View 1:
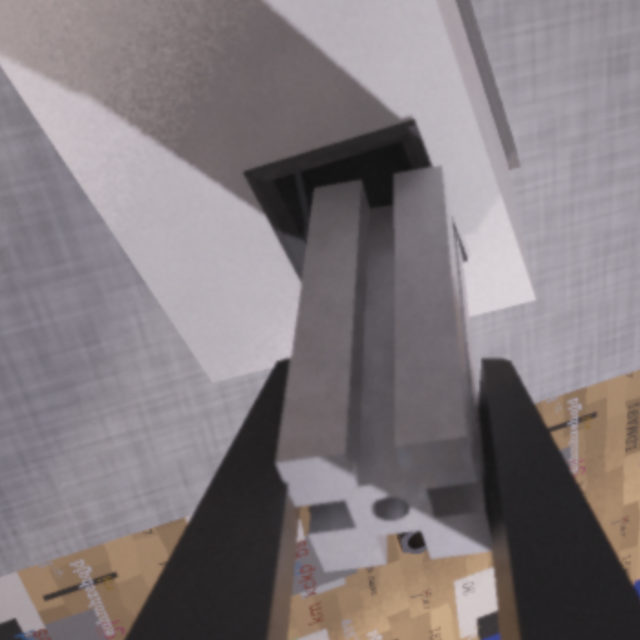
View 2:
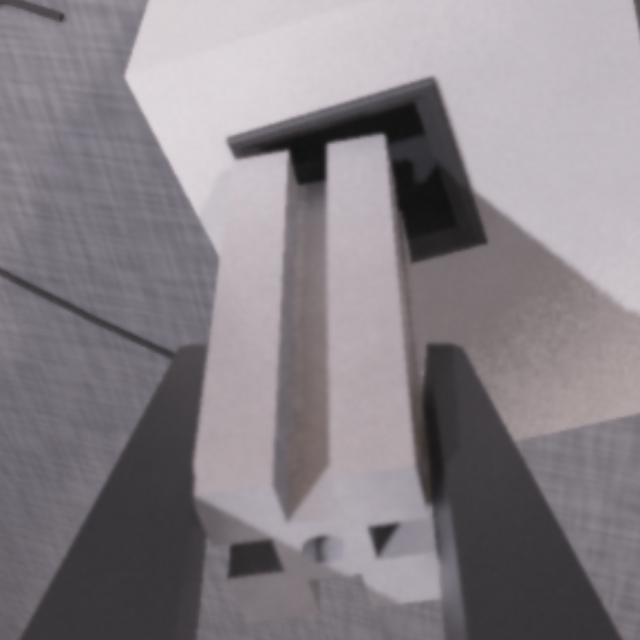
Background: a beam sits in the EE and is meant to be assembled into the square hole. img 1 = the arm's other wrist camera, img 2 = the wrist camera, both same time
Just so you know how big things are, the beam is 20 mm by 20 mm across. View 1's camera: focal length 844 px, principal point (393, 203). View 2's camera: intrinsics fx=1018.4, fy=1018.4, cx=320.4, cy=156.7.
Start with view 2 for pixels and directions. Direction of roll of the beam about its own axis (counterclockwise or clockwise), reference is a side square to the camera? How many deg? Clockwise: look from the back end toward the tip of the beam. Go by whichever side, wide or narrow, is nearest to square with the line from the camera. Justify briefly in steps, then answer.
Across its tip, its midline runs from (251, 220) to (397, 195)
Square to the camera, that would run from (249, 208) to (398, 208)
So it's rolled about 12° counterclockwise
So: Counterclockwise, 12 degrees

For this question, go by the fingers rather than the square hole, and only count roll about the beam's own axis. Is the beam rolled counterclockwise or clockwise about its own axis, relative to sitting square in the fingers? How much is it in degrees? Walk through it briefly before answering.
Across its tip, its midline runs from (251, 220) to (397, 195)
Square in the fingers, that would run from (249, 208) to (398, 208)
So it's rolled about 12° counterclockwise
So: Counterclockwise, 12 degrees

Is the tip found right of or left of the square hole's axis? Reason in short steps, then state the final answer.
Tip at (323, 208), square hole at (361, 195)
Gap along the axis ≈ 2.4 mm
Pushed straight in, it lands at (323, 197)
Its miss has a component of 38.1 px left
Scale that way ≈ 7.36 px/mm
Offset = 38.1 / 7.36 = 5.2 mm
So: Left

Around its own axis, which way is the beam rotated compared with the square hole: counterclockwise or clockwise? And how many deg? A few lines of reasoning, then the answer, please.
Across its tip, its midline runs from (251, 220) to (397, 195)
Matched to the square hole, that would run from (254, 227) to (395, 188)
So it's rolled about 7° clockwise
So: Clockwise, 7 degrees

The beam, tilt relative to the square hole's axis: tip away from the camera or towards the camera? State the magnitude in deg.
0 degrees

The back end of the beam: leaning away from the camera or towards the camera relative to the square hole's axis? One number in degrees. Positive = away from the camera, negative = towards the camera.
0
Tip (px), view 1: (391, 228)
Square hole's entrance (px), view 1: (359, 220)
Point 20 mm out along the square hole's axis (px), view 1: (355, 302)
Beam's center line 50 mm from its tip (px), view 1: (390, 495)
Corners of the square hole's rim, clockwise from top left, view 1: (270, 186), (401, 147), (443, 253), (322, 286)
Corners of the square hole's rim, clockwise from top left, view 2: (258, 155), (416, 109), (459, 234), (313, 273)
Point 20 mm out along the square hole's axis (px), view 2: (367, 295)
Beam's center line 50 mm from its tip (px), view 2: (324, 533)
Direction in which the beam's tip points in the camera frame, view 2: [0.00, -0.57, 0.82]
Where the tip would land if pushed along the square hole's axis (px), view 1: (391, 219)
